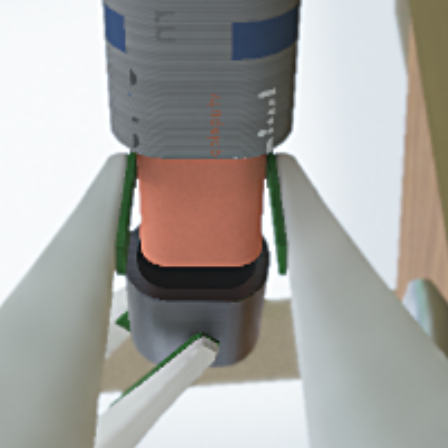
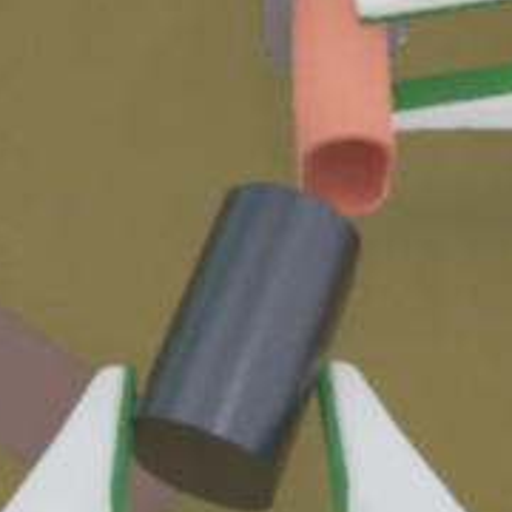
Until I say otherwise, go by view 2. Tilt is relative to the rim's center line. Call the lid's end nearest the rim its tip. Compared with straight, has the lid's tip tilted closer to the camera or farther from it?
Farther from the camera.
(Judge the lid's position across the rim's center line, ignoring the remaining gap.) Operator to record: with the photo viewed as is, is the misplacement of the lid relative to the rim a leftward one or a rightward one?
Leftward
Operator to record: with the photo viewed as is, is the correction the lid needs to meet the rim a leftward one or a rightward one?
Rightward
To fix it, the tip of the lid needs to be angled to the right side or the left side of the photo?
It needs to be angled to the left side.
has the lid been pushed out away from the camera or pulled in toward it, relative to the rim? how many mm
pulled in toward the camera, 1.4 mm
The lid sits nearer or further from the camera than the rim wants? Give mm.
Nearer, 1.4 mm.
